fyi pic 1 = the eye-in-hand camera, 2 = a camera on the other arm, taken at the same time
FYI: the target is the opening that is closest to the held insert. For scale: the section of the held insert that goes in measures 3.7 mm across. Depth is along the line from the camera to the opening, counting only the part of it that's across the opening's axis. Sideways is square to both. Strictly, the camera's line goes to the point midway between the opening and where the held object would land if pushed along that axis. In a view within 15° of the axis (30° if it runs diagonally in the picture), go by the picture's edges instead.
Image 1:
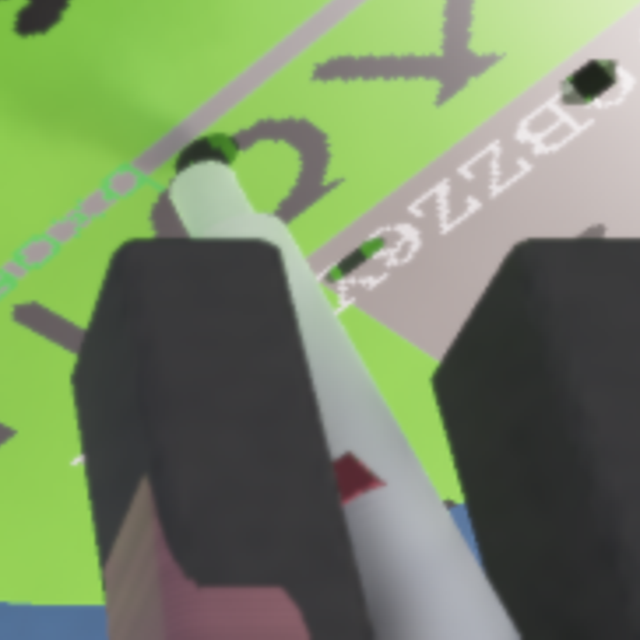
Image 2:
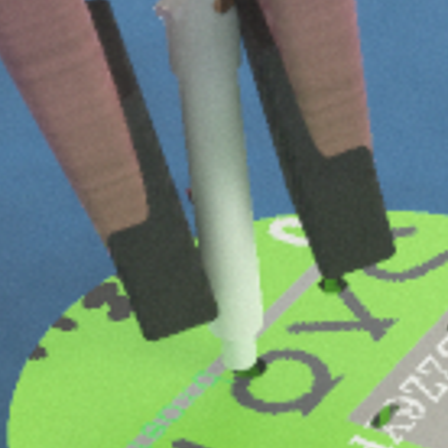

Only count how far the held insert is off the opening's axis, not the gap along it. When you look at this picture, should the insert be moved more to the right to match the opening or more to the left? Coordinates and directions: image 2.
right

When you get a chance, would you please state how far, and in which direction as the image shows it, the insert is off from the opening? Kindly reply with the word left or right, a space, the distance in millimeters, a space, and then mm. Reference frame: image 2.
left 1.0 mm

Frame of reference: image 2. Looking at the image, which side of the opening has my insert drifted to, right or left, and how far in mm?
Left, 1.0 mm

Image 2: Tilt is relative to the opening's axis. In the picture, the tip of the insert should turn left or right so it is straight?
left
